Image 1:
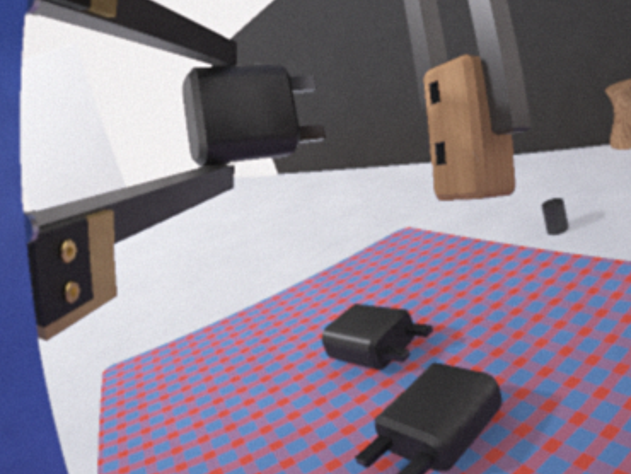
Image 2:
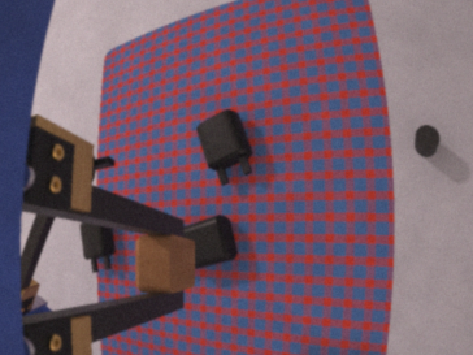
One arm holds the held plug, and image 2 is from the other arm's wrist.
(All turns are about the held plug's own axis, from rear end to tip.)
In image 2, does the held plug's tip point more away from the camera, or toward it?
Toward

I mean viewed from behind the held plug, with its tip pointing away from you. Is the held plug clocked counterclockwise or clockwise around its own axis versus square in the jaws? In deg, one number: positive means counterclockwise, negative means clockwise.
15.4
